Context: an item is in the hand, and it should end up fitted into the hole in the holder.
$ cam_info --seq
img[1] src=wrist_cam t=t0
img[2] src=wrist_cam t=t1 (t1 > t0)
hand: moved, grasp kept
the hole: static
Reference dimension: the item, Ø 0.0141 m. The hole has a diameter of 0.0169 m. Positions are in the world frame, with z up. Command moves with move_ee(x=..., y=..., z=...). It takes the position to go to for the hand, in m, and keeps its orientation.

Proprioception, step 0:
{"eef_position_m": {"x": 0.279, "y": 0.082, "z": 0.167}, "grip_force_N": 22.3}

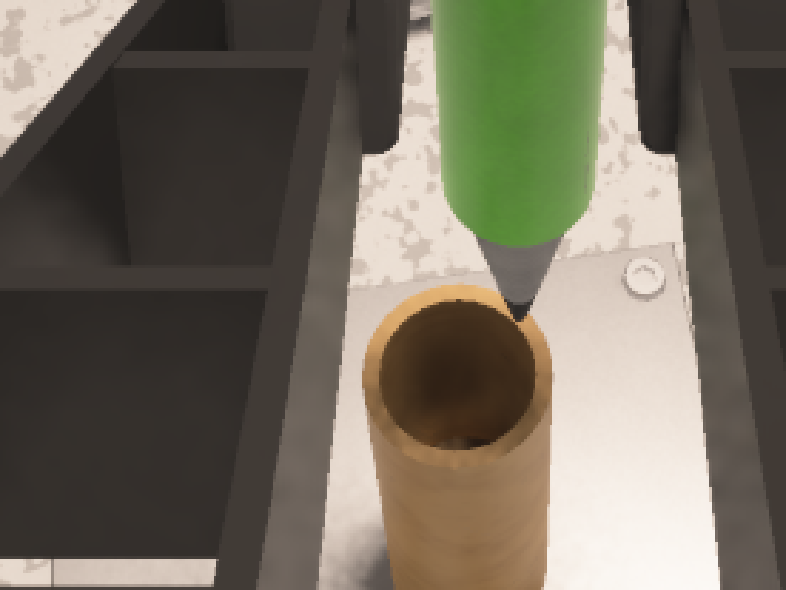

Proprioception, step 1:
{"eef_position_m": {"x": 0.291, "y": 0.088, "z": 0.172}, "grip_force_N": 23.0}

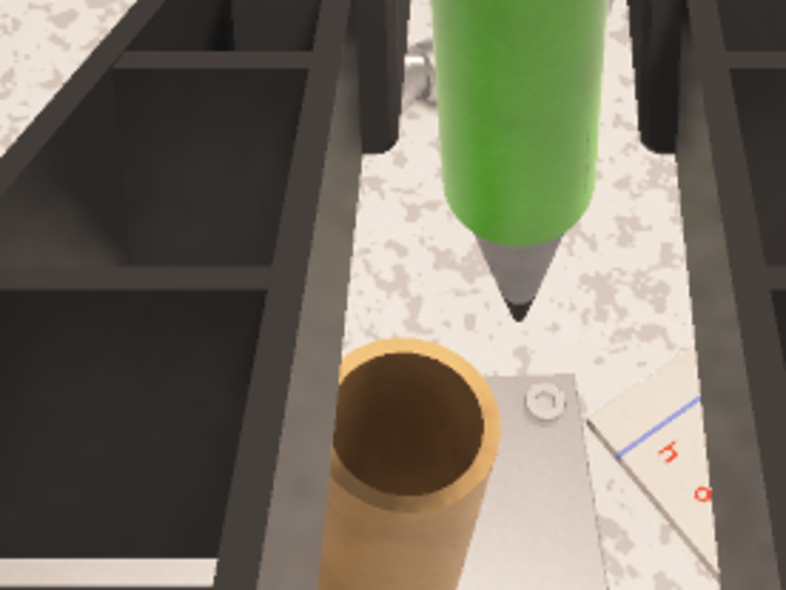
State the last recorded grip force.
23.0 N
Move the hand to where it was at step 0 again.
move_ee(x=0.279, y=0.082, z=0.167)
